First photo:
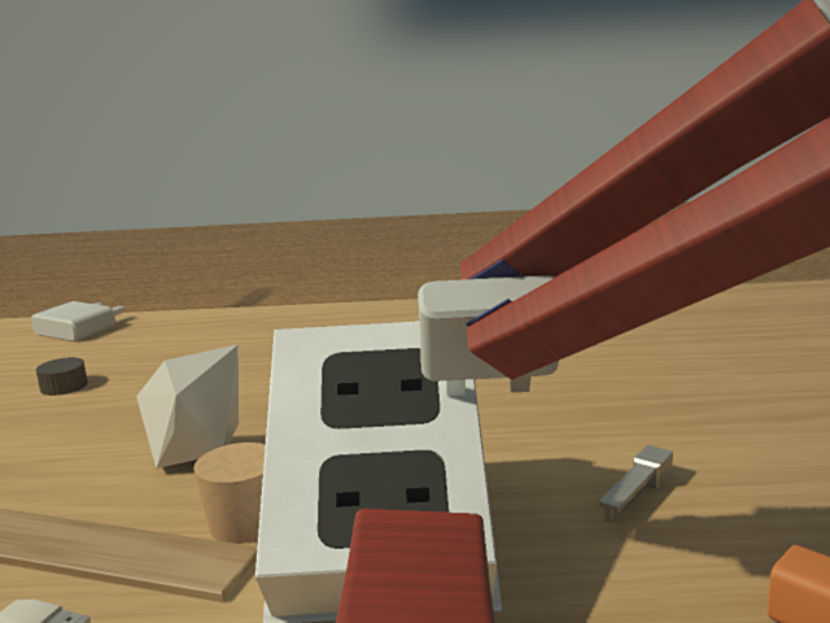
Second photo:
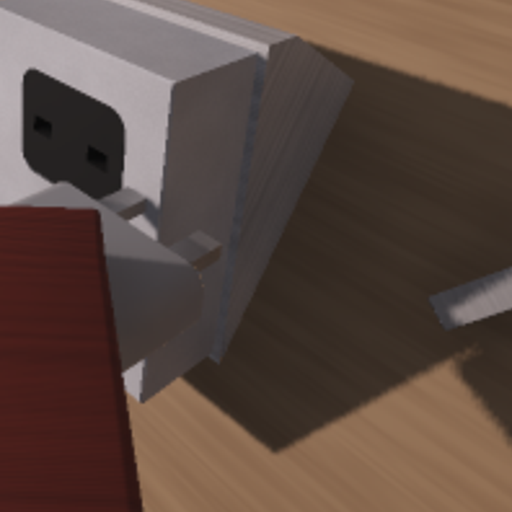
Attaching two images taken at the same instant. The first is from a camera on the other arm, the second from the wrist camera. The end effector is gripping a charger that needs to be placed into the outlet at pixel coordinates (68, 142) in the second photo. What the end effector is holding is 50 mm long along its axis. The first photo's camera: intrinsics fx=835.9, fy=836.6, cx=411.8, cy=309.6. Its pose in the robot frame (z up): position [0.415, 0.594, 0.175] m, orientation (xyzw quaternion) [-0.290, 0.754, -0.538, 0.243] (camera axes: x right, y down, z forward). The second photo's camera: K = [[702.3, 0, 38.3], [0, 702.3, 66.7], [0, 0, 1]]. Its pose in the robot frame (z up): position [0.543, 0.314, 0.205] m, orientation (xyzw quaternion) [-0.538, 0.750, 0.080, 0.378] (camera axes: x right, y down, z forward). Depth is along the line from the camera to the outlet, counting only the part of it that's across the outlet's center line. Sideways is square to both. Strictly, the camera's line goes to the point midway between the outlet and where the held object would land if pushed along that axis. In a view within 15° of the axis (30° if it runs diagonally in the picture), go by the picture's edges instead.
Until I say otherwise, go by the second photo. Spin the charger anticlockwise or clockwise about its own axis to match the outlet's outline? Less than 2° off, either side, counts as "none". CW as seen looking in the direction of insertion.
none
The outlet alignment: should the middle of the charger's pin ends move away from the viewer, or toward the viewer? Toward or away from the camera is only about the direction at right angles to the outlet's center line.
away
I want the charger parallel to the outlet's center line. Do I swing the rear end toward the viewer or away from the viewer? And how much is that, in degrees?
0°
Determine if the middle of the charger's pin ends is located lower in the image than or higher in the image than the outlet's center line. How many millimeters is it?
28 mm lower
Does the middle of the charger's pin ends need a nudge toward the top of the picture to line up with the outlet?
yes
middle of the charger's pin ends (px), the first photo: (487, 390)
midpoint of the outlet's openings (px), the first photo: (379, 386)
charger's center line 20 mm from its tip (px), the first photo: (489, 354)
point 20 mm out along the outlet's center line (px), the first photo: (376, 351)
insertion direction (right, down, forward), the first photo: [0.03, 0.65, 0.76]
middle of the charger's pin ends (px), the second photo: (172, 219)
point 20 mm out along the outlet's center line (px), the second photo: (8, 165)
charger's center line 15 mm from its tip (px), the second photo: (127, 244)
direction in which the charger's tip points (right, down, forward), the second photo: [0.78, -0.23, 0.59]
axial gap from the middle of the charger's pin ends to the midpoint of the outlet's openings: 0 mm
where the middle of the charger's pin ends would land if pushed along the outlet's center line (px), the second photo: (173, 219)
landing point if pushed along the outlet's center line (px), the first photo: (487, 390)
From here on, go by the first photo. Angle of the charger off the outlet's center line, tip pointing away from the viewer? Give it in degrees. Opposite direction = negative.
0
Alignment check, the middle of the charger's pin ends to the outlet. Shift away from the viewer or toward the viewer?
away
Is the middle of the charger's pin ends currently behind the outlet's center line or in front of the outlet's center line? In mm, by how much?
2 mm in front
